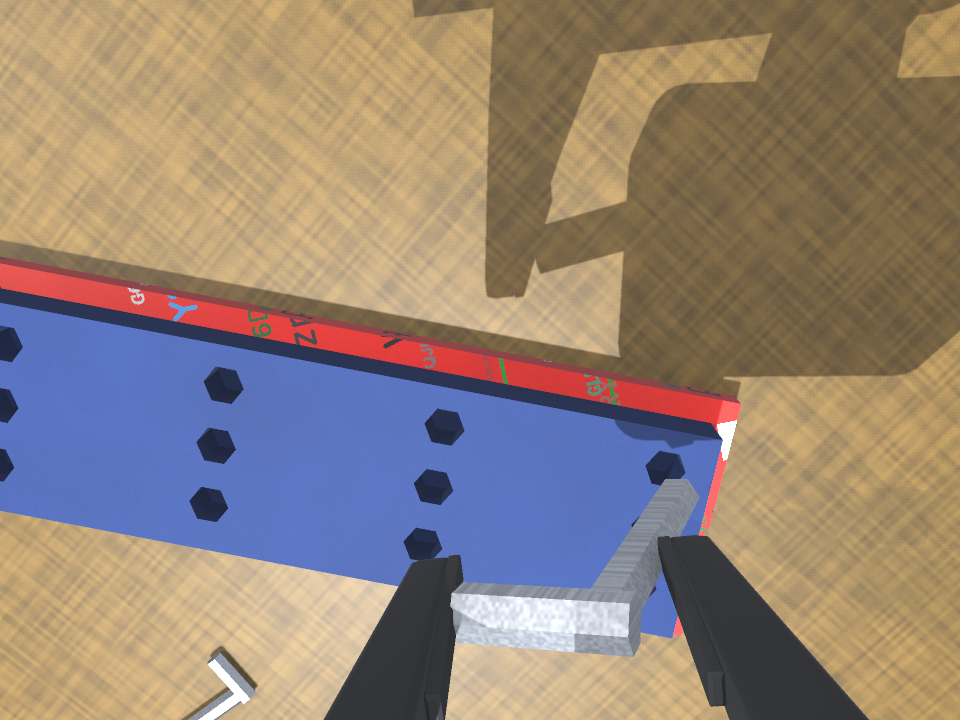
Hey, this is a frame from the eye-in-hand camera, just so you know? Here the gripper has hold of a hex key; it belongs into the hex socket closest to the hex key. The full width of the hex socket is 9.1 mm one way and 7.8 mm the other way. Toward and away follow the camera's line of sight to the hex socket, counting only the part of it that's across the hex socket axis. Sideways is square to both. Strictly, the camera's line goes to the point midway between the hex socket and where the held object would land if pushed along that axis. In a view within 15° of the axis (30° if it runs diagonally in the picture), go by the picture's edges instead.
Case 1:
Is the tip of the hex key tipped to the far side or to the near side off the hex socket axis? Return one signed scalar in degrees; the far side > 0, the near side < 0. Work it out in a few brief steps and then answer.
Tip at x=678, y=496
50 mm back along its center line: x=622, y=590
If it were straight, that would be at x=737, y=621
The difference has a component of 63.0 px to the near side
At about 6.26 px/mm, that's 63.0 / 6.26 = 10.1 mm
Its tail end leans asin(10.1 / 50) = 12° that way, so its tip points to the far side
=> 12
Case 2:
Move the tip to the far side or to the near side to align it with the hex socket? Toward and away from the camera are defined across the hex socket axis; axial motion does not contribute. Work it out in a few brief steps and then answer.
Tip at x=678, y=496, hex socket at x=665, y=469
Gap along the axis ≈ 18.0 mm
Pushed straight in, it lands at x=664, y=466
Its miss has a component of 3.0 px to the near side
Scale that way ≈ 4.32 px/mm
Offset = 3.0 / 4.32 = 0.7 mm
=> far side
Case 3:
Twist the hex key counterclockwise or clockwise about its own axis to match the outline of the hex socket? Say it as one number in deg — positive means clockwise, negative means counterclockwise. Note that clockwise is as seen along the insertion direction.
17
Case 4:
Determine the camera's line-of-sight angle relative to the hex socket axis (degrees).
21
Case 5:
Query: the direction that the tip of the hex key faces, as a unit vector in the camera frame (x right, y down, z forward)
[0.37, -0.14, 0.92]
